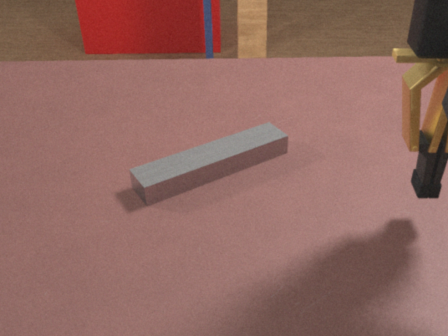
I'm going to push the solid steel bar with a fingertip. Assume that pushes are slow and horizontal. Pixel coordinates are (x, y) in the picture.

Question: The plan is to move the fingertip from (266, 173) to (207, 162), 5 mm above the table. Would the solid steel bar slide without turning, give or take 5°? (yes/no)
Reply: no
